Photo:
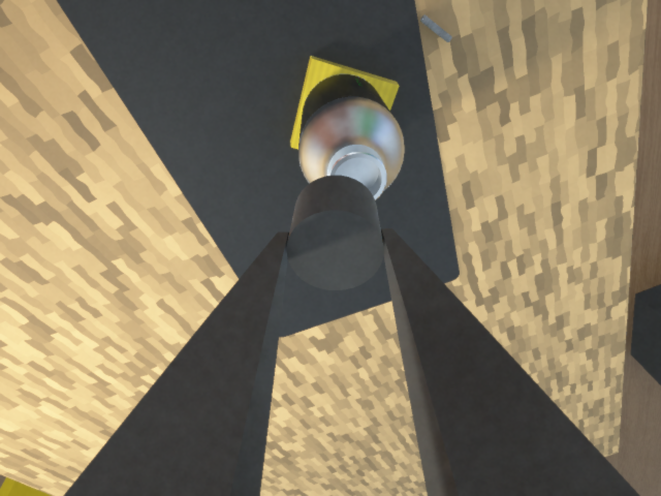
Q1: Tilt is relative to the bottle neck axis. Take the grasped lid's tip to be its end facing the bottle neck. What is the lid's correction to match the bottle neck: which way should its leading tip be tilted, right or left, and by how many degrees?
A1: Left, 3 degrees
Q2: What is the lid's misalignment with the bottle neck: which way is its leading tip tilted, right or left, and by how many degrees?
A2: Right, 3 degrees
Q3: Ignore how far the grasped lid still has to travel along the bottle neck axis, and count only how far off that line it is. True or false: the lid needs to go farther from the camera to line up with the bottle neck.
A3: True
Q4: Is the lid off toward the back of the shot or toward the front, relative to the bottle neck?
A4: Toward the front
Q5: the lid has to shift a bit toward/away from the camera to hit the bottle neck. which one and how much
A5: away, 4.5 mm
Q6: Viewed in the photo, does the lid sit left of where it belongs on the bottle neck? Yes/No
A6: Yes
